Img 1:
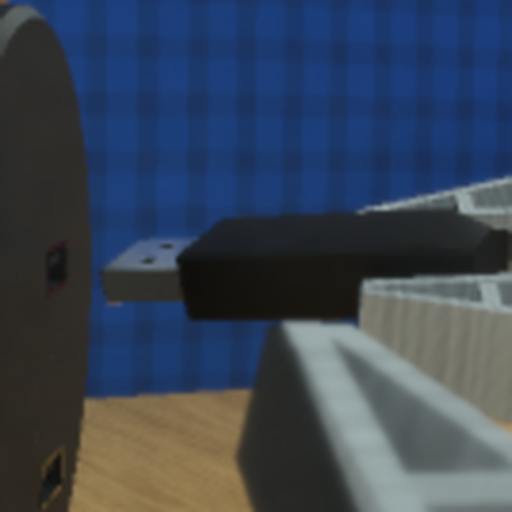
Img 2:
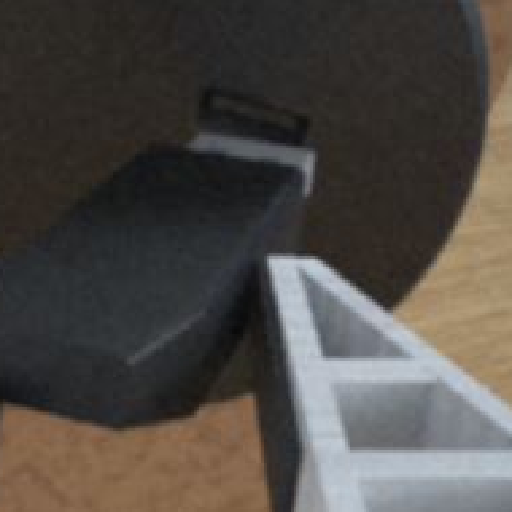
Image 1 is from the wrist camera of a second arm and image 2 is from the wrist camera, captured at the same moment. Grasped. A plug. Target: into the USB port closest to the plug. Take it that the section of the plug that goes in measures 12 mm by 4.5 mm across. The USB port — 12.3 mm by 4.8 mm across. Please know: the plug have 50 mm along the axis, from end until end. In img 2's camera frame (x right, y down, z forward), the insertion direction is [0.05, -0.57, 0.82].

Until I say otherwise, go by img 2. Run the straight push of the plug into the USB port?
Not yet. Tilt the plug's back end 16° right and 13° farther from the camera, pivoting on its leading end. Roll it 14° clockwise, as seen from its back end. Then guide it straight in.

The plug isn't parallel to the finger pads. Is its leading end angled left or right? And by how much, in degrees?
21° right
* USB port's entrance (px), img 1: (57, 267)
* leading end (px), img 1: (122, 271)
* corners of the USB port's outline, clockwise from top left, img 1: (47, 253), (66, 244), (65, 280), (47, 291)
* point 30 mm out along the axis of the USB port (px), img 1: (284, 277)
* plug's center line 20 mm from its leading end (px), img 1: (261, 266)
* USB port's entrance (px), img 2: (251, 121)
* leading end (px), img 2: (255, 162)
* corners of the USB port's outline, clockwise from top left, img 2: (204, 87), (312, 117), (297, 155), (191, 126)
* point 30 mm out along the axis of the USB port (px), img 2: (263, 279)
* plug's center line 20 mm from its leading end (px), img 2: (197, 226)
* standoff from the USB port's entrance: 9 mm
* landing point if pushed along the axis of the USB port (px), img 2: (252, 123)
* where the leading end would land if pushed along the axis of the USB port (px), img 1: (57, 268)
